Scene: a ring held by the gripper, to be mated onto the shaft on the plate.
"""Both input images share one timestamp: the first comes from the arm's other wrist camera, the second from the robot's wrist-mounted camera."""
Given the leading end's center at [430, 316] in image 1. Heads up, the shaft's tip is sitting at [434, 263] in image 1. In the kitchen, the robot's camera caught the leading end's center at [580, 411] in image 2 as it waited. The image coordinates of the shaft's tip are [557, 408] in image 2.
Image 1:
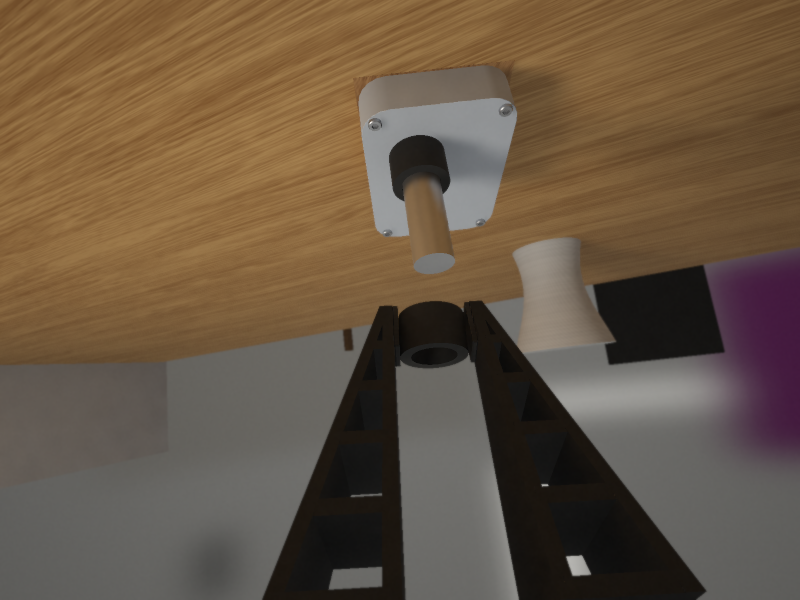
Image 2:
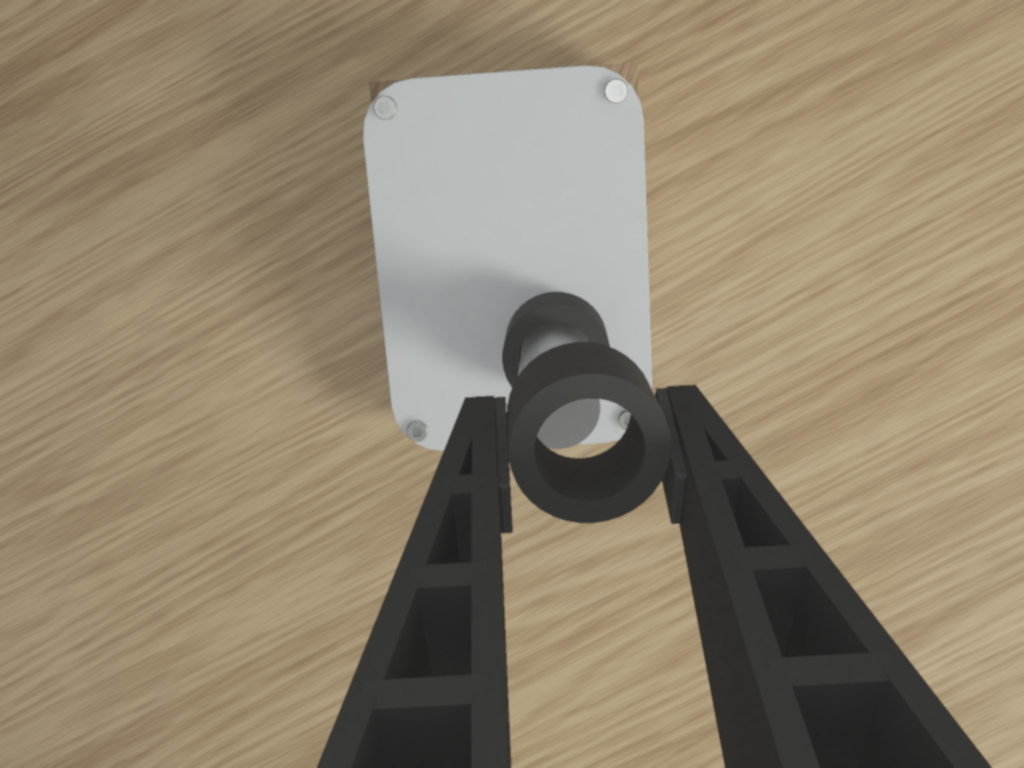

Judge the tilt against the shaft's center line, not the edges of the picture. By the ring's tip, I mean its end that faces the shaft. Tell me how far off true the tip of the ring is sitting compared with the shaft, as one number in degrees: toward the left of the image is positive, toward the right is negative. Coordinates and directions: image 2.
3.3°

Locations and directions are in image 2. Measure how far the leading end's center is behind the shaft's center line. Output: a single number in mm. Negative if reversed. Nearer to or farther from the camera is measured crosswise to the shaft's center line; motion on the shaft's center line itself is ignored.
-5

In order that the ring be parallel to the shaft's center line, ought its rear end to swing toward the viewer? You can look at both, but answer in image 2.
Yes

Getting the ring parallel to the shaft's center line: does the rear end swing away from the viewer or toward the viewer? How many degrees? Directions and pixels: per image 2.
4.1° toward

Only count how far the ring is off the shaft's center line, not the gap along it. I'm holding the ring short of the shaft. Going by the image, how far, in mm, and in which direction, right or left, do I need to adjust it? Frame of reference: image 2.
4 mm, left

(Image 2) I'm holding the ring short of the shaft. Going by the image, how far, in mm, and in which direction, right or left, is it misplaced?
4 mm, right
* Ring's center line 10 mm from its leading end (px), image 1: [433, 342]
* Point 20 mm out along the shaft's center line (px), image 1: [442, 315]
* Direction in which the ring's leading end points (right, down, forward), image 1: [-0.05, -0.87, 0.48]
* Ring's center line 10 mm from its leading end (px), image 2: [586, 436]
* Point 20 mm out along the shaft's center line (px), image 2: [557, 446]
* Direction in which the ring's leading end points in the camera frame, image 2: [-0.02, -0.33, 0.94]
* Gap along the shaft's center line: 18 mm
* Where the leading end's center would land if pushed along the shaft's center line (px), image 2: [577, 380]
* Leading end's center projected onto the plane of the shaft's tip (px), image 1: [423, 271]

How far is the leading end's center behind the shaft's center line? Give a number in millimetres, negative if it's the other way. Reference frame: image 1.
4
